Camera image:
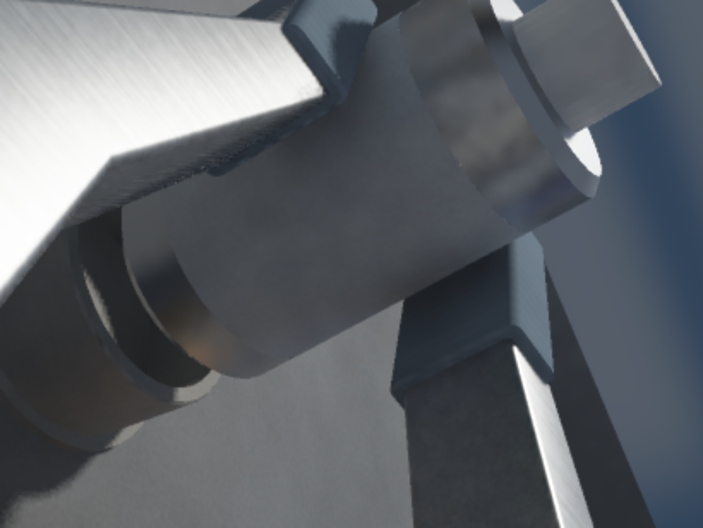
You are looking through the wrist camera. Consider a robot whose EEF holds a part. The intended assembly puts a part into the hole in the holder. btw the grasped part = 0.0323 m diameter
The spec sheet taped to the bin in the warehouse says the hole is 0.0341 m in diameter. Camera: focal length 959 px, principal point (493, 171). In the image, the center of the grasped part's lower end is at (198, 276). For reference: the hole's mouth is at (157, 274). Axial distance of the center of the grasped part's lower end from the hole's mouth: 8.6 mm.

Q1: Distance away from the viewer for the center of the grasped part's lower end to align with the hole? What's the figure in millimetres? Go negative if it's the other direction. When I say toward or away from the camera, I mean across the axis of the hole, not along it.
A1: +5.2

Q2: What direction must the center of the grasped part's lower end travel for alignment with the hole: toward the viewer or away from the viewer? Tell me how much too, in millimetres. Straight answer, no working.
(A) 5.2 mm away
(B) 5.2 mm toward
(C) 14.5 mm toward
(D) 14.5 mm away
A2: A

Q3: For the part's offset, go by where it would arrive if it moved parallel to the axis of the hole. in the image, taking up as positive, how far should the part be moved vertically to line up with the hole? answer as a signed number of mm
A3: +2.5 mm

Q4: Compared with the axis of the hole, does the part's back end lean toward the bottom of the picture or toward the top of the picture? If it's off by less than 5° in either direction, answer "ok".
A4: up

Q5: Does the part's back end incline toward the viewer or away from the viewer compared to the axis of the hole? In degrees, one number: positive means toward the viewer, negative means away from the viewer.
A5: +3.8

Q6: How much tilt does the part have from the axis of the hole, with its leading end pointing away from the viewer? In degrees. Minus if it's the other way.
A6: +3.8
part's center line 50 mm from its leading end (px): (504, 100)
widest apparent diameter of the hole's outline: 234 px
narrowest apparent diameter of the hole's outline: 124 px
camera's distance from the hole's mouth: 14.9 cm
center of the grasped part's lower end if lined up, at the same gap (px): (208, 254)
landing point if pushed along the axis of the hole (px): (145, 297)
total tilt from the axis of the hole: 9.0°
